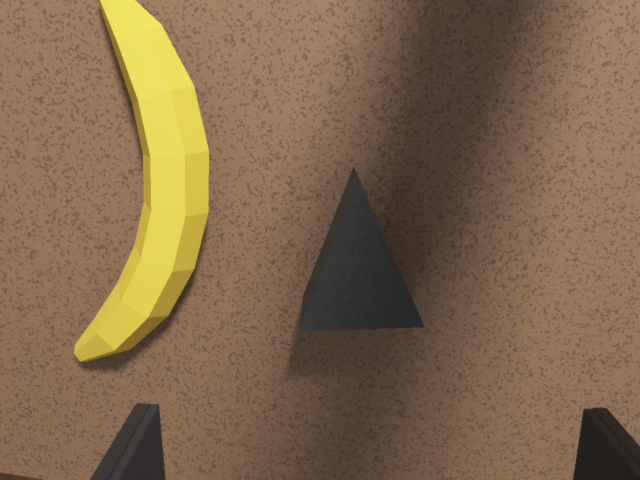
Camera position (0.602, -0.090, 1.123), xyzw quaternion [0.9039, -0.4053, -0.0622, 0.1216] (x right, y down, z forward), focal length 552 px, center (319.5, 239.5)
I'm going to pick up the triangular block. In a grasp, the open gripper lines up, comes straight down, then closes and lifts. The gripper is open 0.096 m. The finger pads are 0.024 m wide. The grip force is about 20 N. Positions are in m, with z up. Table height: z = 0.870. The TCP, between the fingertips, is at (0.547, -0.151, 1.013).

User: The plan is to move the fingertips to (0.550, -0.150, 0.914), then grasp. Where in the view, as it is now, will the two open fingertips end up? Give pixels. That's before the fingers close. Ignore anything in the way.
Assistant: (234, 287) and (472, 289)

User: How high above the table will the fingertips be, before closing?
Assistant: 0.044 m

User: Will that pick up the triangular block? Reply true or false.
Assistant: false
